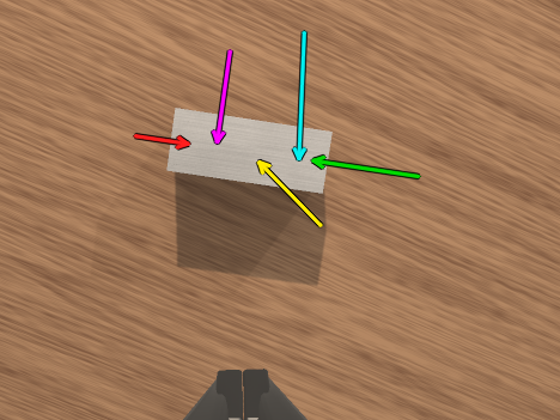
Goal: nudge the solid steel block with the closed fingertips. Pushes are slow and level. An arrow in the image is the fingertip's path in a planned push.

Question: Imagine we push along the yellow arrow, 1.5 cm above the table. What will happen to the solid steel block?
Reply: It slides, and turns counterclockwise by about 10° (seen from above).
